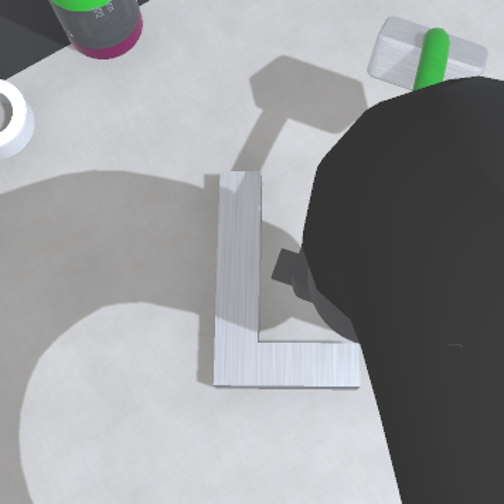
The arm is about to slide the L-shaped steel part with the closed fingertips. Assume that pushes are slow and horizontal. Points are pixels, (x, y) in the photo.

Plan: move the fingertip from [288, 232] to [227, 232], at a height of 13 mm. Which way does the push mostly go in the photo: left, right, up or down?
left

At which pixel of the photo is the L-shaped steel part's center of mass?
[260, 305]

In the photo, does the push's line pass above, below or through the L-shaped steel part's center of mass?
Above it

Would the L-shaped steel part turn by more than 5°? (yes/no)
yes
